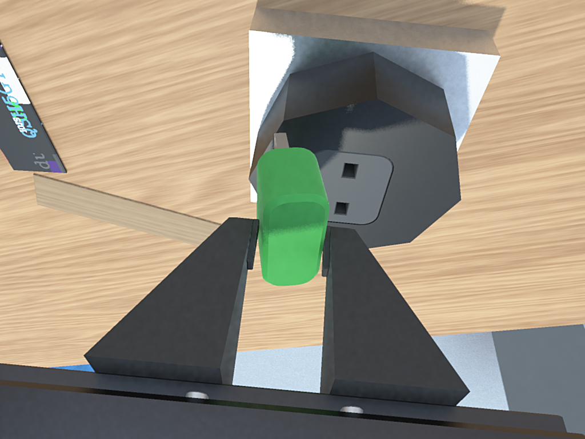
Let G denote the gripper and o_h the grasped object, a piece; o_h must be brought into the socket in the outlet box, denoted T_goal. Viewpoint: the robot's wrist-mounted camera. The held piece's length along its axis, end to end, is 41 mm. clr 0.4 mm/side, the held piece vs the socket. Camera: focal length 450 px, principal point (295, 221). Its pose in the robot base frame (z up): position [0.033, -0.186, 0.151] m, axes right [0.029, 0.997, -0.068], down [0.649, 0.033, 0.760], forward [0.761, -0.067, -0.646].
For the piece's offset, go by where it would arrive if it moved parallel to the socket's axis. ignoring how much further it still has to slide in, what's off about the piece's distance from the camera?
it's too close

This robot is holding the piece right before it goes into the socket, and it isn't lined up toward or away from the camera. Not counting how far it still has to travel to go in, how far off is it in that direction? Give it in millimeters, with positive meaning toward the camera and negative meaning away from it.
+16.8 mm

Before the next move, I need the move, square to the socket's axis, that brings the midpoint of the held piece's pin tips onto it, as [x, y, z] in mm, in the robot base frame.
[18.0, 25.8, 0.0]

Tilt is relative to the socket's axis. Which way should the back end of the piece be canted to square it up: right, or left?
It should be canted left.

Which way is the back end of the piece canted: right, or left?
It's canted right.

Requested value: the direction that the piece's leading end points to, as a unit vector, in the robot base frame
[0.03, -0.21, -0.98]

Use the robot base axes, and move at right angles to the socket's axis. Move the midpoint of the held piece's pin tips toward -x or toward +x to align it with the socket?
+x

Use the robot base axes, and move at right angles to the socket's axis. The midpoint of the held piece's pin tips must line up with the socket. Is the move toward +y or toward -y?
+y

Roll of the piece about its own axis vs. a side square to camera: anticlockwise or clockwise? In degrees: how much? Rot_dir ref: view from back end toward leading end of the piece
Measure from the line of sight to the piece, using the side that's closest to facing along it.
Clockwise, 10°

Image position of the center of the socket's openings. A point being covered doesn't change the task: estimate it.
(345, 190)

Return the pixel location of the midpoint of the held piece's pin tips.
(278, 163)

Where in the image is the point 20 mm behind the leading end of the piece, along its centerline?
(285, 201)

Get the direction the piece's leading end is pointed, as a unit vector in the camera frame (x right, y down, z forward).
[-0.15, -0.73, 0.67]

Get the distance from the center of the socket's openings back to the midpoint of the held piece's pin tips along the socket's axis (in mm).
4.4 mm

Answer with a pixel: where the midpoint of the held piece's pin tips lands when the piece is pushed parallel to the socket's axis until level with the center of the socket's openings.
(279, 155)
